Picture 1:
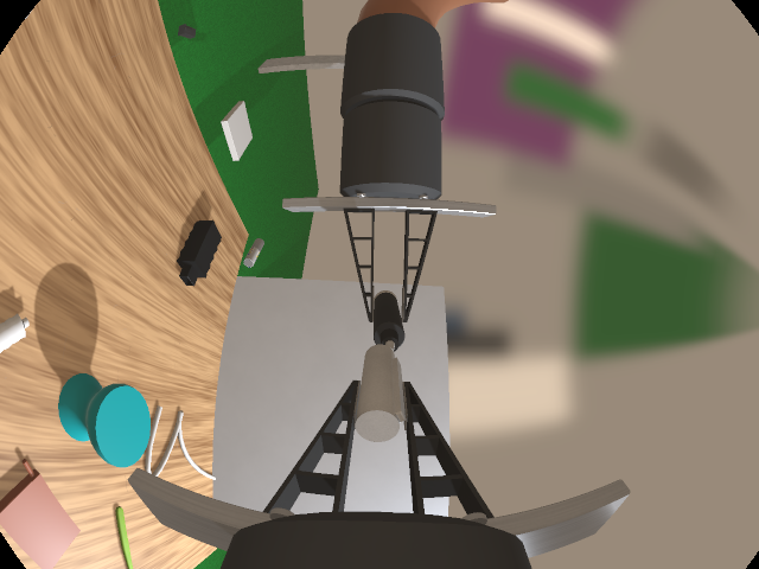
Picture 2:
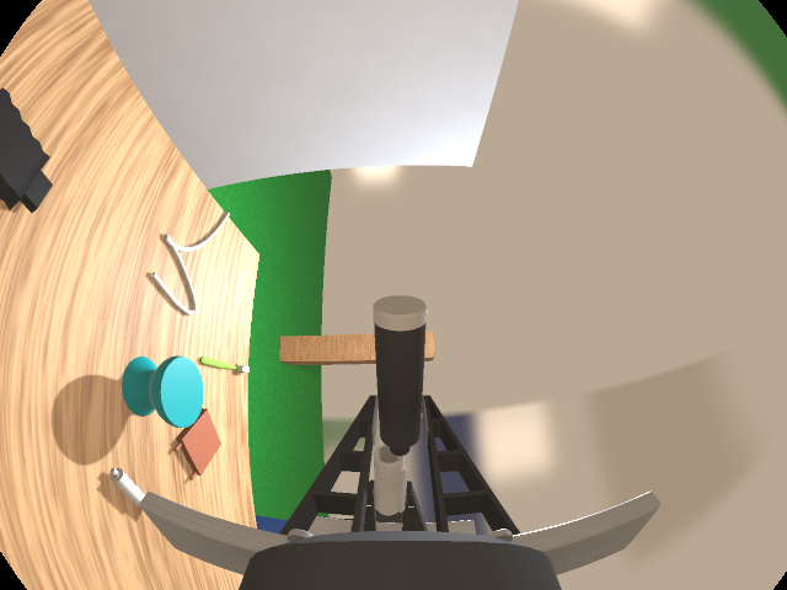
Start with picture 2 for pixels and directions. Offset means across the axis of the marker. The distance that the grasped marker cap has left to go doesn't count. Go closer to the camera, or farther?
Closer.
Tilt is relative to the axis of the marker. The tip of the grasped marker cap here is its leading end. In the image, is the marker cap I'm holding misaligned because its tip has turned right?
Yes
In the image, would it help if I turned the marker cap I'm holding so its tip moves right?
No
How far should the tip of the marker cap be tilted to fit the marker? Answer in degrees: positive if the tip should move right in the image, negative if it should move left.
-2°
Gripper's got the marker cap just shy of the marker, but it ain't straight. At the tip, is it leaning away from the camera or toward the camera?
Away
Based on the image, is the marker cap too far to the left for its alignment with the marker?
Yes
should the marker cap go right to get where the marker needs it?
yes
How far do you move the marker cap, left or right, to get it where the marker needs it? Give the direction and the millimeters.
5.4 mm right
